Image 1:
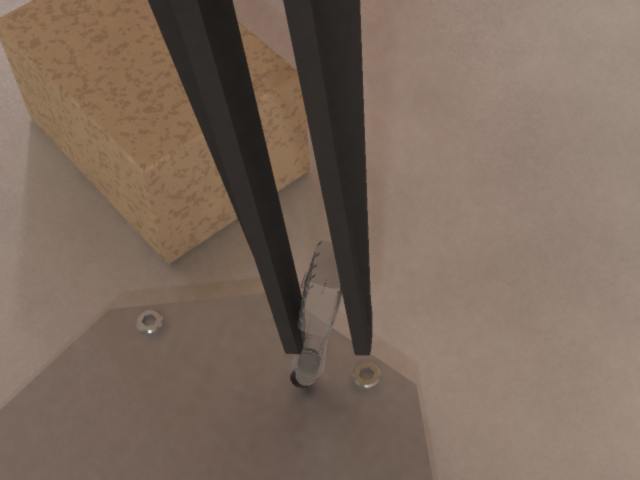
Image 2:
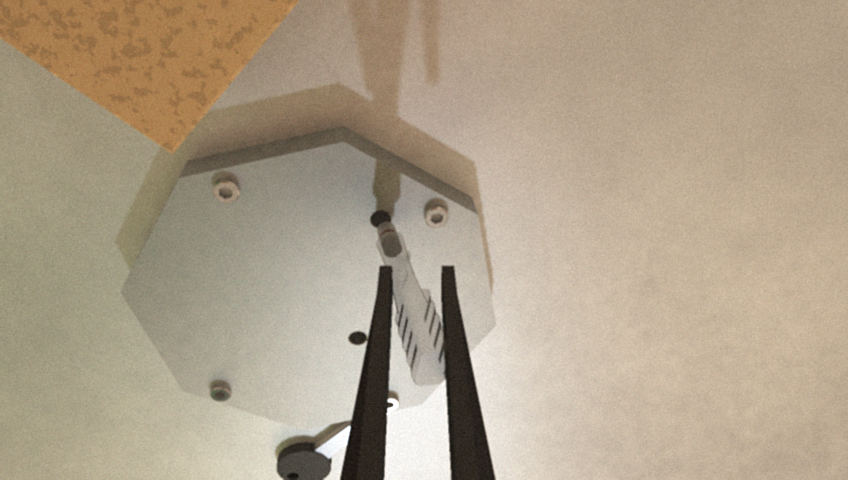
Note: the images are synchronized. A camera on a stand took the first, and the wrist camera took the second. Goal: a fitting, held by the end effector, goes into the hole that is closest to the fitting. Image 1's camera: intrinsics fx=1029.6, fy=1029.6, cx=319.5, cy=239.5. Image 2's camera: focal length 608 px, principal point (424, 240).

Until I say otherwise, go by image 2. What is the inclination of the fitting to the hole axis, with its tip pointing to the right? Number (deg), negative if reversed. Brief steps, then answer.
Tip at (385, 228)
30 mm back along its center line: (414, 314)
If it were straight, that would be at (392, 311)
The difference has a component of 21.6 px to the right
At about 5.01 px/mm, that's 21.6 / 5.01 = 4.3 mm
Its tail end leans asin(4.3 / 30) = 8° that way, so its tip points to the left
Answer: -8
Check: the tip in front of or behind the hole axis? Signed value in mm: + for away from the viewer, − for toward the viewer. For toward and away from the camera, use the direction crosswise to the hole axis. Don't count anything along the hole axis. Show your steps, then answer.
Image 2: tip at (385, 228), hole at (380, 219)
Image 1: tip at (306, 377), hole at (302, 376)
Let g be the gap along the axis, d the offset away from image 2's camera, and s the offset to the right in image 2
s ≈ 0.9 mm
In image 2 it looks 2.1 mm out along the axis: 0.54 g + 0.84 d = 2.1
In image 1 it looks -0.1 mm out along the axis: 0.48 g - 0.86 d - 0.15 s = -0.1
Solving: g = 2.1 mm, d = 1.1 mm
Answer: 1.1
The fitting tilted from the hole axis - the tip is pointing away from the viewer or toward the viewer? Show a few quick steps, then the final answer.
If it were straight, the fitting would be seen about 34° from end-on
It's seen about 37° from end-on
Its tail end leans 37 - 34 = 3° away from the viewer, so its tip points toward the viewer
Answer: toward
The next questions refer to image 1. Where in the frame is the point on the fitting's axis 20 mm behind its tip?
(315, 331)
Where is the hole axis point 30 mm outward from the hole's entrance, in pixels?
(293, 298)
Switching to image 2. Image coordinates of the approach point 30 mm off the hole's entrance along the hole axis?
(387, 300)
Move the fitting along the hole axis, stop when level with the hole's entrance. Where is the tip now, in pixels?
(385, 223)
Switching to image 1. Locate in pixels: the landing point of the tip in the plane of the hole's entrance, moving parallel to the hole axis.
(306, 381)
